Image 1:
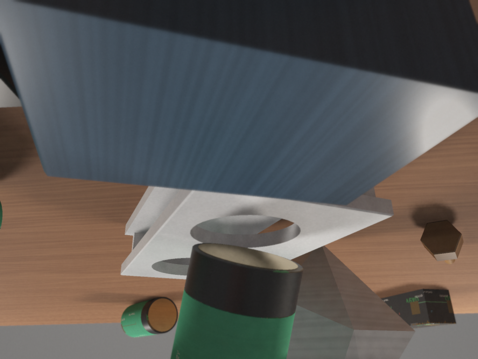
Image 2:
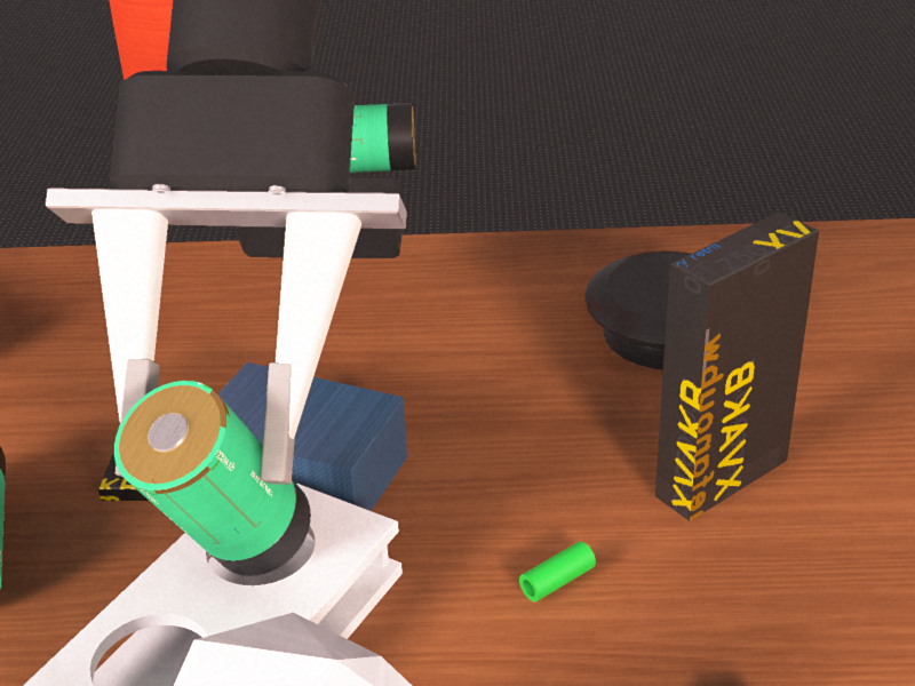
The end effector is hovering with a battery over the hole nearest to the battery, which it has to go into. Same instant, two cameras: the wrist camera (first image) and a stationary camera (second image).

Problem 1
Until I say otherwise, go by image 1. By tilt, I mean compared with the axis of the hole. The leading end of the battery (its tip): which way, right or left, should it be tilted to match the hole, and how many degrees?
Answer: Left, 12.4°

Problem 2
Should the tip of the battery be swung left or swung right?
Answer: It should be swung left.

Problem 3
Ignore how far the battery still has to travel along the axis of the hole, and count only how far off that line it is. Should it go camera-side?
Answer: No.

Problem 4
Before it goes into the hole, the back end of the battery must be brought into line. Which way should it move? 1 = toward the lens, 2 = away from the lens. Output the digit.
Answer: 1

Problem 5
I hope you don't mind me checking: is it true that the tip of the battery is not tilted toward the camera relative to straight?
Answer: No

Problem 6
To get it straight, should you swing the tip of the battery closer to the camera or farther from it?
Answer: farther

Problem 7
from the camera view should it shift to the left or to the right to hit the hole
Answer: to the left

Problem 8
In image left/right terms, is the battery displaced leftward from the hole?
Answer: No

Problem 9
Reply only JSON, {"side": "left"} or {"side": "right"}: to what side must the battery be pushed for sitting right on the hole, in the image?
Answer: {"side": "left"}
